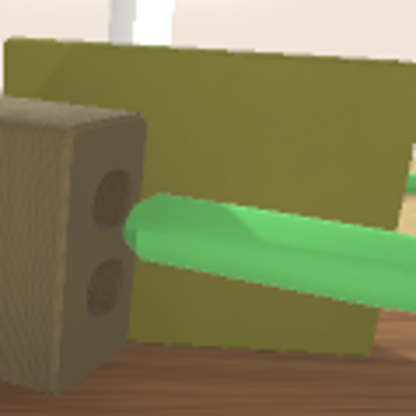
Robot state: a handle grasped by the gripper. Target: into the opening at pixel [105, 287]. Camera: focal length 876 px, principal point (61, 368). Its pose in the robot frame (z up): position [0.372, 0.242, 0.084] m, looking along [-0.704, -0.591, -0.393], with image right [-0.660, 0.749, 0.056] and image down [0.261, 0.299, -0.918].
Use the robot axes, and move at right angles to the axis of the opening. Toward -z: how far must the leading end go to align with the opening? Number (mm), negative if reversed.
15

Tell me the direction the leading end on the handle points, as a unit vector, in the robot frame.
[0.21, -0.98, 0.00]

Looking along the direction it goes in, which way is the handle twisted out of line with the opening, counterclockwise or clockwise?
It's twisted 31° counterclockwise out of line.

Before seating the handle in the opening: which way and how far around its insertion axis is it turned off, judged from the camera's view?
counterclockwise 31°

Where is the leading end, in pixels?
(133, 222)

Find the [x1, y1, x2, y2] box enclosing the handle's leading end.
[123, 203, 142, 242]

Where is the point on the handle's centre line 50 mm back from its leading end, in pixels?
(385, 269)

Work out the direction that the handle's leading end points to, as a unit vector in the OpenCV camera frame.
[-0.87, -0.24, 0.43]

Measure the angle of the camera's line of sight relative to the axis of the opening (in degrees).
66 degrees

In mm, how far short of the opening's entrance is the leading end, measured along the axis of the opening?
5 mm

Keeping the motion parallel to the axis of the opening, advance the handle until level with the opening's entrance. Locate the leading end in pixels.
(111, 218)
